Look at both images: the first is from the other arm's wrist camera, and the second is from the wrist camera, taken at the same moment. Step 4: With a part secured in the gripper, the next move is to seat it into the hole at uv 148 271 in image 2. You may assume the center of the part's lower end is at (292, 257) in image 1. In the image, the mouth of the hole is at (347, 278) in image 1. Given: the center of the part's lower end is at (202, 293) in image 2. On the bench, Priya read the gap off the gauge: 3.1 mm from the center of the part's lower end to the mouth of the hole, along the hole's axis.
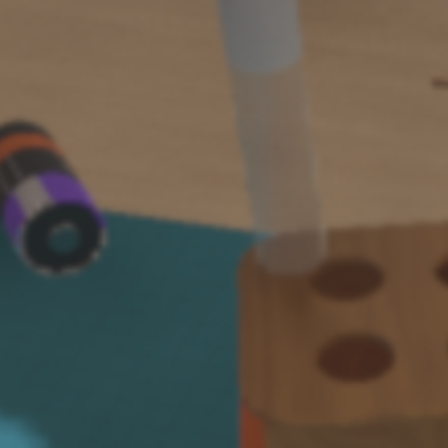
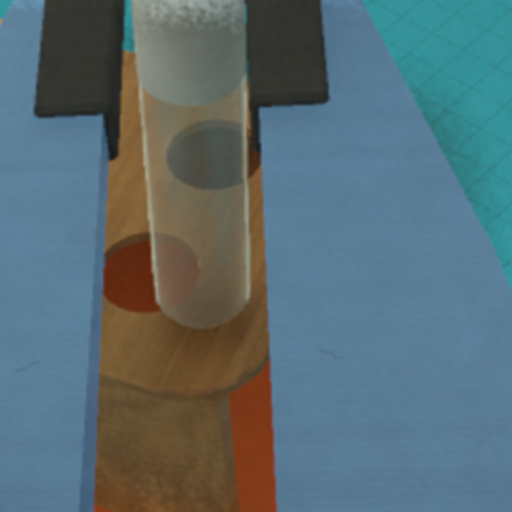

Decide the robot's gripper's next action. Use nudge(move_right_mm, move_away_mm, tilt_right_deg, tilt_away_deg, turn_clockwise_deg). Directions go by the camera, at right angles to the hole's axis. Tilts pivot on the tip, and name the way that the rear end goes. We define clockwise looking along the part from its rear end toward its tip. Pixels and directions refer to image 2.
nudge(-6.5, 7.1, -2, 1, 0)
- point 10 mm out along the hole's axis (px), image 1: (344, 230)
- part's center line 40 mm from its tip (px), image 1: (263, 47)
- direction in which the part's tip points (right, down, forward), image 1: [0.01, 0.74, 0.67]
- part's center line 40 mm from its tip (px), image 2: (190, 59)
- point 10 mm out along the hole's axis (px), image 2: (141, 219)
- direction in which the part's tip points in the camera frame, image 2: [0.05, 0.76, 0.65]
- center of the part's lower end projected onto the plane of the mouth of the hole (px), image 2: (204, 309)
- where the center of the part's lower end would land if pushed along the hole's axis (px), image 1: (293, 272)
